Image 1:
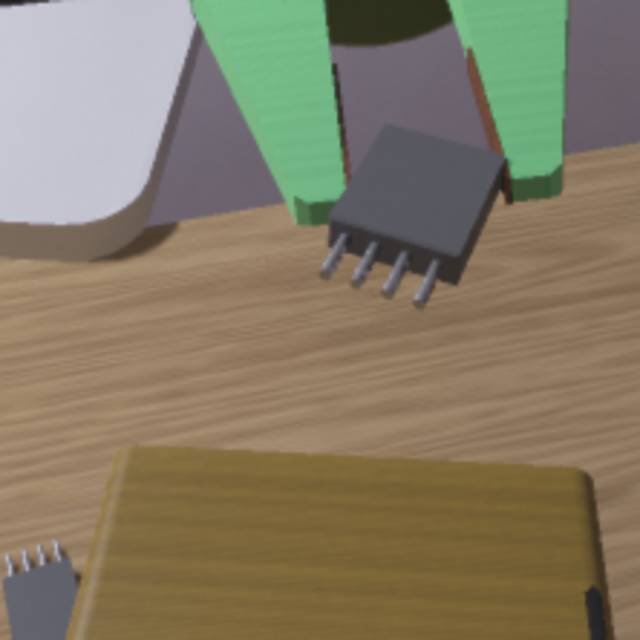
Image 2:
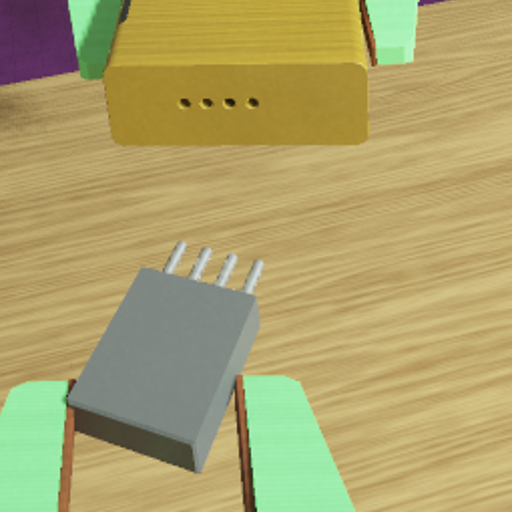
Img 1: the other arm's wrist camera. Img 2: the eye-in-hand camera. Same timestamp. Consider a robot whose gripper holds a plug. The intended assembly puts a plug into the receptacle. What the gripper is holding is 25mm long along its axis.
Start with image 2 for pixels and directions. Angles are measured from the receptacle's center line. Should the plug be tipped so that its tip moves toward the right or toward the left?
Its tip should move toward the left.
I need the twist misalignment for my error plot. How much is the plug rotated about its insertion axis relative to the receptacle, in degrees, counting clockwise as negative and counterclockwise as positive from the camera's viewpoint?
2.7°
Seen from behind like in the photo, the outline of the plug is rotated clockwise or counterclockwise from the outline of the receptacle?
counterclockwise
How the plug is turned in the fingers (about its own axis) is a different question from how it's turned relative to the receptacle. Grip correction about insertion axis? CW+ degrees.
+8.3°
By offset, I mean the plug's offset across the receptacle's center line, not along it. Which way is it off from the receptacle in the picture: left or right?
Right
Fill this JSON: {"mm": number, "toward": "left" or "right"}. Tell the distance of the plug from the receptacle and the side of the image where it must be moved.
{"mm": 1.9, "toward": "left"}
